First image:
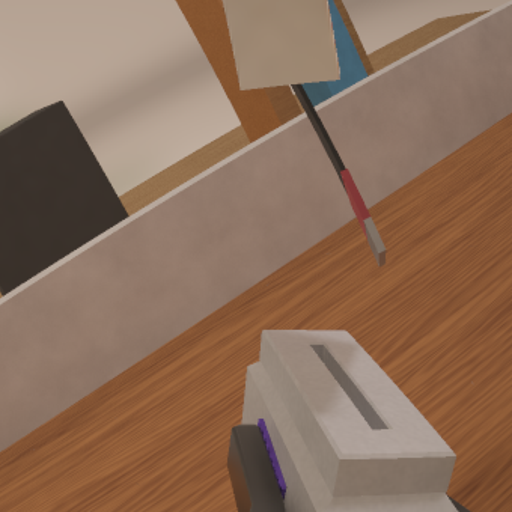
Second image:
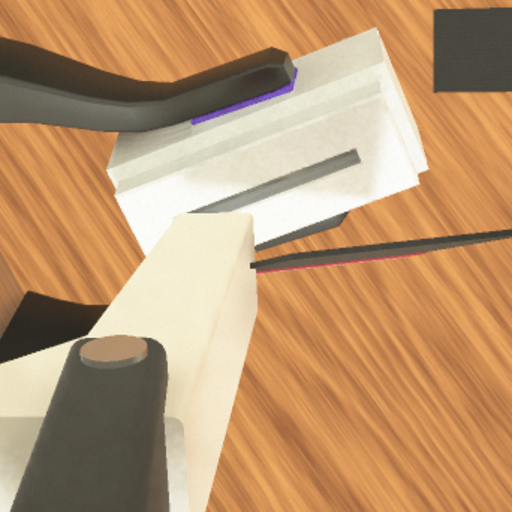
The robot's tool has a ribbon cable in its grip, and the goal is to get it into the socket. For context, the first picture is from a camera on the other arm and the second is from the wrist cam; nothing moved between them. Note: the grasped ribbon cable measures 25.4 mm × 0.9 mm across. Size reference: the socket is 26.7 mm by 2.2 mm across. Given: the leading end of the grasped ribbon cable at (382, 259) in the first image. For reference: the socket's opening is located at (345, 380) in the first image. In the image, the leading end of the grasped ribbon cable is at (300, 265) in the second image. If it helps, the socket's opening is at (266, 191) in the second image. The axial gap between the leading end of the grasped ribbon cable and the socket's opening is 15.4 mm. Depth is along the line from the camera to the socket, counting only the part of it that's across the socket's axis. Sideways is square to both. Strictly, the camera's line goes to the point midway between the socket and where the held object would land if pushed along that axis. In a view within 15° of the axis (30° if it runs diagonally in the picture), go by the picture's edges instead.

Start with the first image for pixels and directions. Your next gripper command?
Tilt the ribbon cable's back end 31 degrees right and 17 degrees closer to the camera, pivoting on its tip. Turn it 20 degrees counterclockwise, as seen from its back end. Move the ribbon cable 2.7 mm left and 4.4 mm closer to the camera. Then guide it straight in.
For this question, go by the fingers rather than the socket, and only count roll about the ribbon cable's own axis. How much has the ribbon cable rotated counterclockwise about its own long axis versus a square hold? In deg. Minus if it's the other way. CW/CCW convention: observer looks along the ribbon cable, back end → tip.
6
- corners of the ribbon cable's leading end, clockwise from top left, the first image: (378, 253), (386, 250), (385, 264), (379, 267)
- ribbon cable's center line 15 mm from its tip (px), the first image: (332, 155)
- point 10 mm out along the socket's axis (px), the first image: (355, 306)
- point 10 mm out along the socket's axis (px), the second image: (265, 225)
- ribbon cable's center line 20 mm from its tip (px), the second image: (349, 256)
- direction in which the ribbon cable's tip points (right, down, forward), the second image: [-0.23, 0.19, 0.95]
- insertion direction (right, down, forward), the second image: [0.02, -0.36, 0.93]
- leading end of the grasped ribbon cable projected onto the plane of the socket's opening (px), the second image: (298, 209)
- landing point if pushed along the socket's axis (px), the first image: (367, 371)
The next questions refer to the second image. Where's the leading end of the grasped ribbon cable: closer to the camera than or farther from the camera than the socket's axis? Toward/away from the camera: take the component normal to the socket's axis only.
farther
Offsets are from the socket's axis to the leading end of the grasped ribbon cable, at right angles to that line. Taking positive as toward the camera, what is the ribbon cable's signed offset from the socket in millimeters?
-2.7 mm
